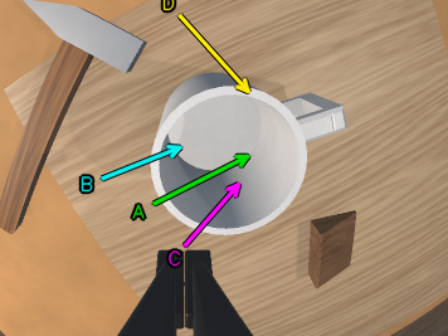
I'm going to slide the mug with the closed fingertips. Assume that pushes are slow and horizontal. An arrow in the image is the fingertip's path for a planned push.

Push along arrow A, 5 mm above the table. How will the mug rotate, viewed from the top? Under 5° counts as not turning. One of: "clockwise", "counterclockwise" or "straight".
counterclockwise
